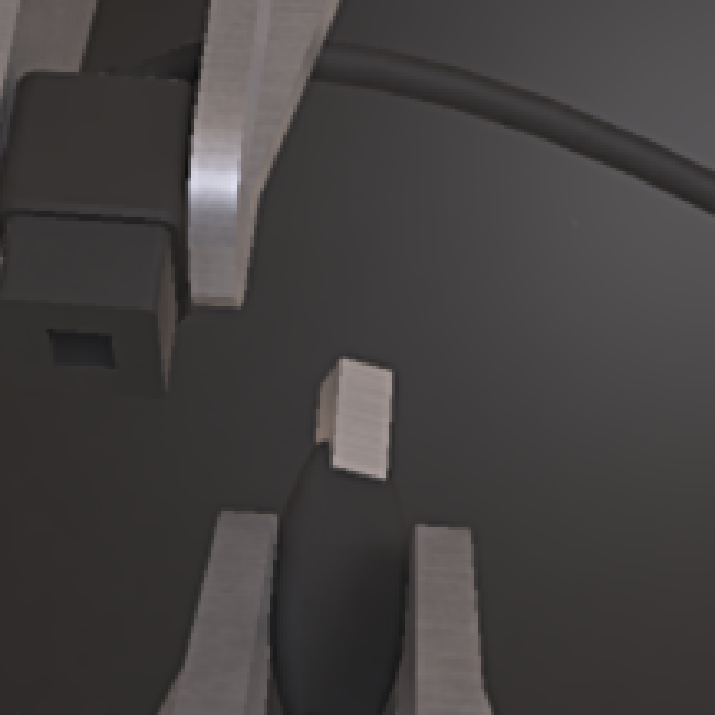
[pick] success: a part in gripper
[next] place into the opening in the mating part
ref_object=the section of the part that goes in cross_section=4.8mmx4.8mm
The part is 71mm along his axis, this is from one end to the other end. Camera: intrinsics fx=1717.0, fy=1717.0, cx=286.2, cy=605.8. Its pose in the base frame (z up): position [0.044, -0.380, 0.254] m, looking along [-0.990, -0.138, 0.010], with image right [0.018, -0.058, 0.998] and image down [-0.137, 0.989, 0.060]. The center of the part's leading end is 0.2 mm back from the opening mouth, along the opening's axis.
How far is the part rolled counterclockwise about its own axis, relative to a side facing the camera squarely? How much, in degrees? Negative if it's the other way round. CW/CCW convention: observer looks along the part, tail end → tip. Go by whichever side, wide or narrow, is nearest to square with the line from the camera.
-20

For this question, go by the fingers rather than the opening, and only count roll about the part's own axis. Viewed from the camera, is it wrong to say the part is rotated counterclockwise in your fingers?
Yes

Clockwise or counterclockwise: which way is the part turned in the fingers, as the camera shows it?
clockwise

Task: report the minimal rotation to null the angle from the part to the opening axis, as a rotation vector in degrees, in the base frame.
[0, 0, -1]

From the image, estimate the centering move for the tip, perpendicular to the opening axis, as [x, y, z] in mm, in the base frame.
[-0.2, -0.8, -24.1]

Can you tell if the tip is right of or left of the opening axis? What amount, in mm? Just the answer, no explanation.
right, 24.1 mm

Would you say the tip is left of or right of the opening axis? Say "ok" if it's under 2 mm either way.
right

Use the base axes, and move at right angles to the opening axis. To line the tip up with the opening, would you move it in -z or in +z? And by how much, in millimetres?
-z, 24.1 mm

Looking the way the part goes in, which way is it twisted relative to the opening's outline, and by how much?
Clockwise, 20°
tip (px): (356, 377)
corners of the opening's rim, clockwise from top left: (47, 330), (110, 335), (116, 369), (55, 365)
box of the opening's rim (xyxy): [47, 330, 116, 369]
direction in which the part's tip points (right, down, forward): [0.08, -0.91, 0.41]
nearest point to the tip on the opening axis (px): (82, 352)
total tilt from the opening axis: 1°
